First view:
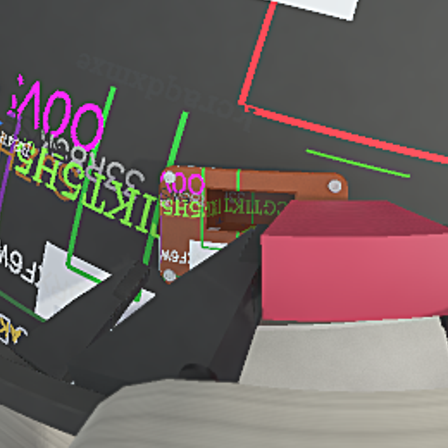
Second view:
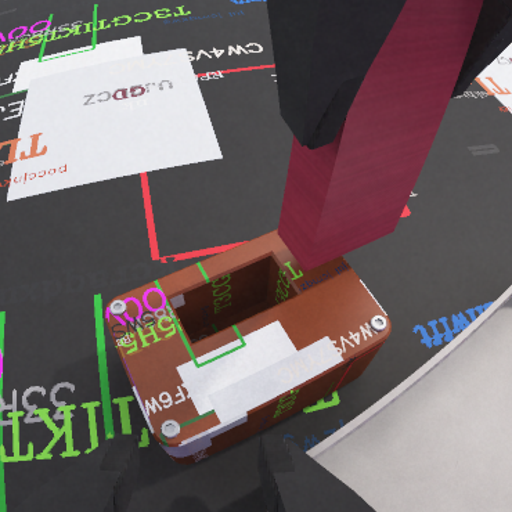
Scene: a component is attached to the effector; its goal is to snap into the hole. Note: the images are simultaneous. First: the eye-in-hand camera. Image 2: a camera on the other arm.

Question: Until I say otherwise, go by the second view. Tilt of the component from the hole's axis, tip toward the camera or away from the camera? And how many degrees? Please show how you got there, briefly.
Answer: Tip at [337, 232]
50 mm back along its center line: [376, 106]
If it were straight, that would be at [368, 108]
The difference has a component of 3.7 px away from the camera
At about 2.23 px/mm, that's 3.7 / 2.23 = 1.7 mm
Its rear end leans asin(1.7 / 50) = 2° that way, so its tip points toward the camera
Answer: Toward, 2 deg
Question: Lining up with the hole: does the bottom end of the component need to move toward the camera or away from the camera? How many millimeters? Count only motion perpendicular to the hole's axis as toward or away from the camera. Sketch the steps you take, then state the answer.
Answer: The second view: tip at [337, 232], hole at [234, 295]
The first view: tip at [339, 221], hole at [249, 212]
Let g be the gap along the axis, d the offset away from the second view's camera, and s the offset to the right in the second view
s ≈ 30.6 mm
In the second view it looks 20.1 mm out along the axis: 0.5 g + 0.85 d - 0.18 s = 20.1
In the first view it looks -30.0 mm out along the axis: 0.22 g - 0.89 d - 0.4 s = -30.0
Solving: g = 12.2 mm, d = 23.0 mm
Answer: Toward, 23.0 mm
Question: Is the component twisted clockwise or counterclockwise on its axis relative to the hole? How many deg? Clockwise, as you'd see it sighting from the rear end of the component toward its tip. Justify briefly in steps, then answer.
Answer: Across its tip, its midline runs from [323, 215] to [352, 250]
Matched to the hole, that would run from [323, 215] to [352, 250]
So it's rolled about 0°
Answer: 0 deg
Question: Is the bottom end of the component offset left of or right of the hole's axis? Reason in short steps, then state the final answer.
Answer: Tip at [337, 232], hole at [234, 295]
Gap along the axis ≈ 12.4 mm
Pushed straight in, it lands at [331, 254]
Its miss has a component of 89.9 px right
Scale that way ≈ 2.94 px/mm
Offset = 89.9 / 2.94 = 30.6 mm
Answer: Right
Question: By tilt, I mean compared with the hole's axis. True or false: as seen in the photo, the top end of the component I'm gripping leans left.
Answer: False
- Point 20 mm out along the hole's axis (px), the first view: [238, 217]
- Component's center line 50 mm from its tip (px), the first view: [347, 241]
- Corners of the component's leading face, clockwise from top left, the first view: [291, 200], [386, 200], [386, 241], [291, 241]
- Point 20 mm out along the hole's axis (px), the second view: [233, 261]
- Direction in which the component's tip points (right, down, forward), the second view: [0.01, 0.61, 0.79]
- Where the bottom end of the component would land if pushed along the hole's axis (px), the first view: [339, 218]
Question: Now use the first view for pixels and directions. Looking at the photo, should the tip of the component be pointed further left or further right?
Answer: It should be pointed further right.
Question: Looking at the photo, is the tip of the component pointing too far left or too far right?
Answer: It's pointing too far left.
